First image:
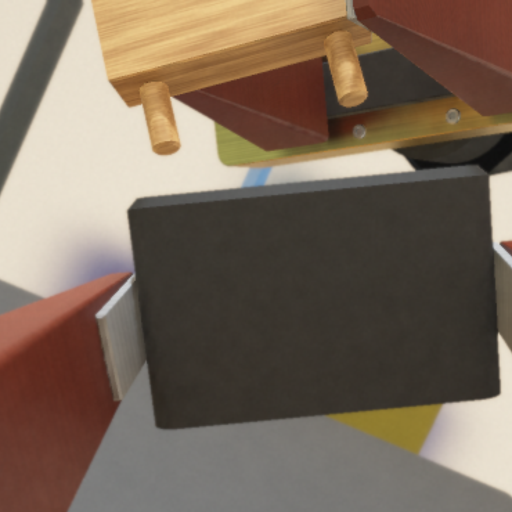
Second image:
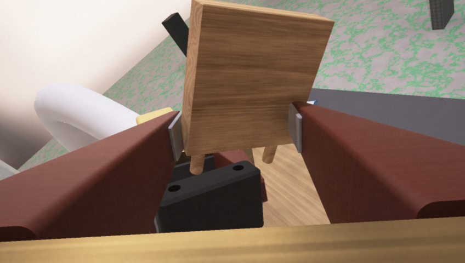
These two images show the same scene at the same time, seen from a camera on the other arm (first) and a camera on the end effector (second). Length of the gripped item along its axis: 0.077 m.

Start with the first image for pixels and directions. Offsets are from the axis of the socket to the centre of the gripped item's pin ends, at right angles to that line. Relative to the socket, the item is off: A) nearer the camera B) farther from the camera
B
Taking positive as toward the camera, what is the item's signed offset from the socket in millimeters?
-21.4 mm
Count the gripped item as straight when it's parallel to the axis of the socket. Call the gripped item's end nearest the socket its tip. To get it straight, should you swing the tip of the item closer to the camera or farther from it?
farther
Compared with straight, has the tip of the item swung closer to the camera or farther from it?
closer
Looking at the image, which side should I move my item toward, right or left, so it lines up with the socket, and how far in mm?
Right, 7.5 mm
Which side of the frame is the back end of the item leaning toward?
Left
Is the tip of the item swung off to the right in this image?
Yes.
